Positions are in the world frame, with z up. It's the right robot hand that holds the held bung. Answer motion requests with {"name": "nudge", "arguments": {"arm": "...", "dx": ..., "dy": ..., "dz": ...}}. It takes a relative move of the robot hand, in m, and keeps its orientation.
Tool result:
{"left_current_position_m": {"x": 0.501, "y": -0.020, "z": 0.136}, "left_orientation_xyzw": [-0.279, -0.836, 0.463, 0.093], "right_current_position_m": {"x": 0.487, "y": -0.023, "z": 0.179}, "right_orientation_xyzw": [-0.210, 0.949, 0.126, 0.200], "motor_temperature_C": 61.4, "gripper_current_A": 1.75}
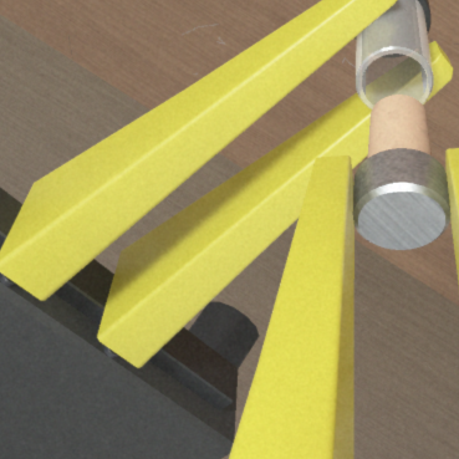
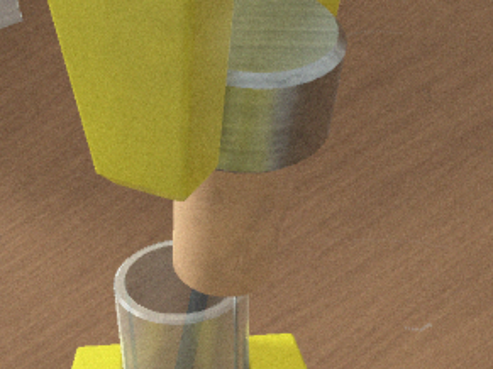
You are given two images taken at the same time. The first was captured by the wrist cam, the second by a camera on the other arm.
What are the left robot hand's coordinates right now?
{"x": 0.501, "y": -0.020, "z": 0.136}
